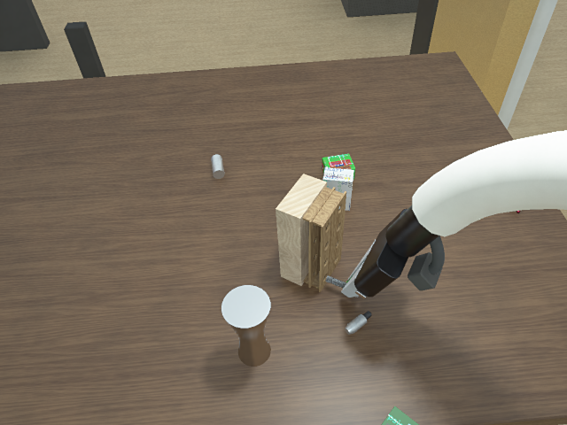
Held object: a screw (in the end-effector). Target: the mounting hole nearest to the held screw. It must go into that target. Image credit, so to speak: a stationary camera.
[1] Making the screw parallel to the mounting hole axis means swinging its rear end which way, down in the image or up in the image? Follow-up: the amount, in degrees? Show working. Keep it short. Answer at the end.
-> Tip at (326, 278)
20 mm back along its center line: (339, 283)
If it were straight, that would be at (339, 283)
The difference has a component of 0.5 px up in the image
At about 0.68 px/mm, that's 0.5 / 0.68 = 0.7 mm
Its rear end leans asin(0.7 / 20) = 2° that way, so its tip points down in the image
So: 2° down
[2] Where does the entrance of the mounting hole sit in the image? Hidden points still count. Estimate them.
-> (325, 277)
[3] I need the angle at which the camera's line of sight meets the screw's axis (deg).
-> 76
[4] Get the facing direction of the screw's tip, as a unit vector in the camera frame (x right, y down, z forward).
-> [-0.87, -0.30, 0.38]
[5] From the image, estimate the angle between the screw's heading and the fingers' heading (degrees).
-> 65
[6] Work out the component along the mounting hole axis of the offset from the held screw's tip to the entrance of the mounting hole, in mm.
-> 2.8
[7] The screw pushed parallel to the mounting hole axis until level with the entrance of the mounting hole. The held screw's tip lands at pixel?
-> (325, 277)
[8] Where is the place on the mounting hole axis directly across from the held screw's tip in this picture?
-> (327, 278)
